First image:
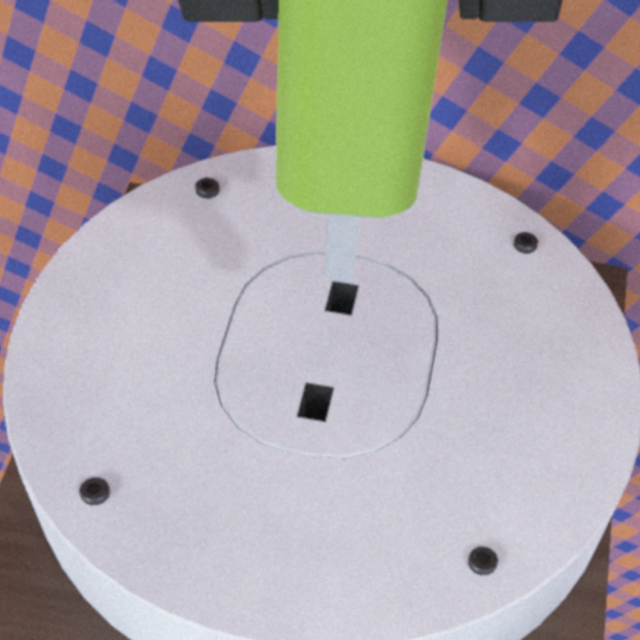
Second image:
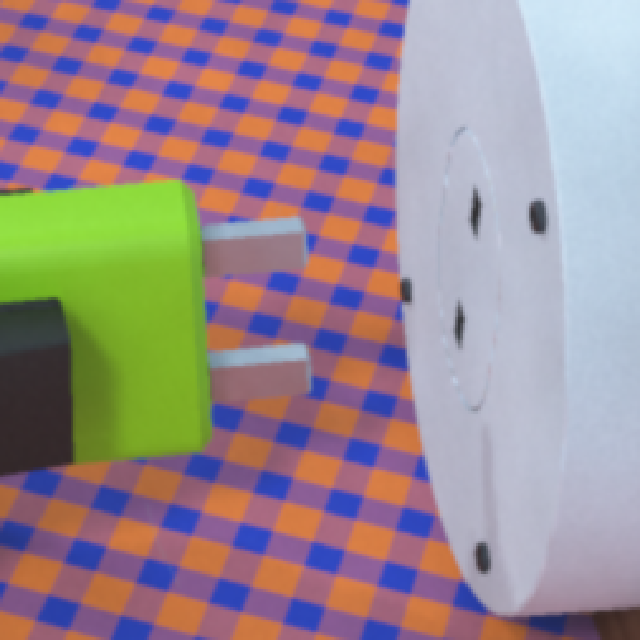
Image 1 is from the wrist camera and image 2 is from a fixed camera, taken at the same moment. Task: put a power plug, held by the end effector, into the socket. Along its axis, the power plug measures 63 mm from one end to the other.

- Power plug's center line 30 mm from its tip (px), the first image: (356, 20)

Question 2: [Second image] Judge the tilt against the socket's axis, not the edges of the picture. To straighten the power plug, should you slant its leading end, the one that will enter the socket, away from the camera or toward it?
away

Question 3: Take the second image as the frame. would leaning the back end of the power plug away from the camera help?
no
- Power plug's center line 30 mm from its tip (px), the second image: (103, 325)

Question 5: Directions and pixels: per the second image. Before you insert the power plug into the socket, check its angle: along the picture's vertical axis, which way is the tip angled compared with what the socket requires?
Up

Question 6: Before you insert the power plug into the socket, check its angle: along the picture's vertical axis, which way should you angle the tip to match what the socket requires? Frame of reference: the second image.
Down
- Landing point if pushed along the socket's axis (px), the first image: (336, 323)
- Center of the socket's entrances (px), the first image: (329, 348)
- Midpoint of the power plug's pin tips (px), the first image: (340, 215)
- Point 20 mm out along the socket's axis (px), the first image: (332, 259)

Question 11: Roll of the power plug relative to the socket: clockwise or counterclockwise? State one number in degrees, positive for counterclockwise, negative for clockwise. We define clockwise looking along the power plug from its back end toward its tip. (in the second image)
9

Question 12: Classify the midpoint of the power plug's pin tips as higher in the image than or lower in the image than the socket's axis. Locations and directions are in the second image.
Lower

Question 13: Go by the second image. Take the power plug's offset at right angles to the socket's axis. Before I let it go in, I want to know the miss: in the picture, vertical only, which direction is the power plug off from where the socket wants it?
Down
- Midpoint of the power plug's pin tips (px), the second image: (307, 306)
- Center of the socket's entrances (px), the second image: (467, 270)
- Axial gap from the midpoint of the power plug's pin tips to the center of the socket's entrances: 2.34 cm
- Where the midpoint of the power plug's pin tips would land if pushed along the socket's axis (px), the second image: (463, 297)

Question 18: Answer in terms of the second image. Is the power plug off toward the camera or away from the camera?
away from the camera

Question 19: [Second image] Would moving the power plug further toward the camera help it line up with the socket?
Yes
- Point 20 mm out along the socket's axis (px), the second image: (332, 277)
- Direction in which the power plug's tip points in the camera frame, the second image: [0.99, -0.08, 0.07]
